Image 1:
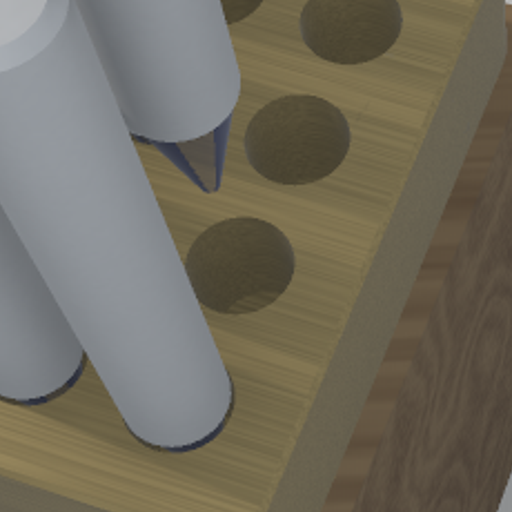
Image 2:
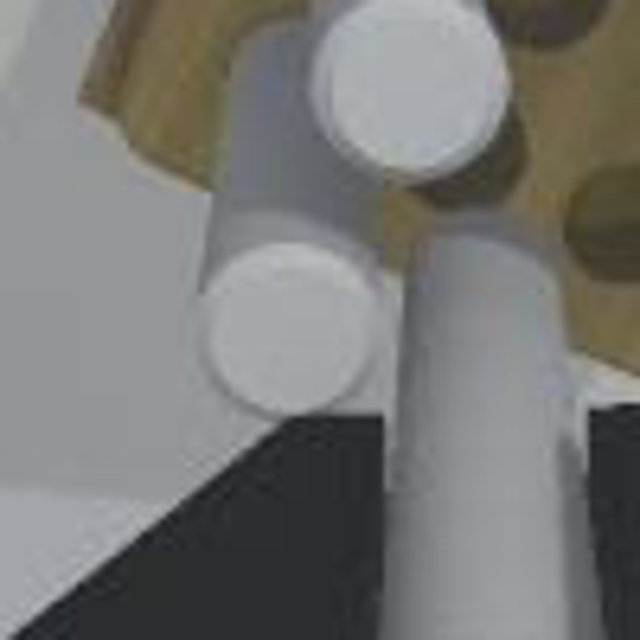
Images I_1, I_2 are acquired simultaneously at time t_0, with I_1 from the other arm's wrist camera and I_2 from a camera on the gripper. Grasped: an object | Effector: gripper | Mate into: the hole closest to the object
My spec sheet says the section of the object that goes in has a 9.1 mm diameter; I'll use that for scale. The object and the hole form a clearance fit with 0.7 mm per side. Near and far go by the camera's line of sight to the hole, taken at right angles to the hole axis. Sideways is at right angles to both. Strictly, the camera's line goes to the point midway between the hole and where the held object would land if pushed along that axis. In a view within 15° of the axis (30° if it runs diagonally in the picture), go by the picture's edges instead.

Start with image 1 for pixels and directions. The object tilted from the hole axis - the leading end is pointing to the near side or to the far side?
far side
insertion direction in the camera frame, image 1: [0.02, 0.41, 0.91]
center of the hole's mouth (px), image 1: (239, 265)
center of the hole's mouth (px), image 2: (462, 151)
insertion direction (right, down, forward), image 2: [-0.04, -0.17, 0.99]
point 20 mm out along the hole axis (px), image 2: (482, 225)
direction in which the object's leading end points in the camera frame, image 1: [-0.01, 0.35, 0.94]
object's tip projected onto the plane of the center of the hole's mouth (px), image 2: (464, 149)
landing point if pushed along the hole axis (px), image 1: (237, 264)
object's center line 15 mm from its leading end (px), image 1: (180, 97)
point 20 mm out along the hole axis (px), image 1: (201, 154)
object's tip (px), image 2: (478, 202)
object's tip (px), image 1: (210, 184)
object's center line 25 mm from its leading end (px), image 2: (482, 322)
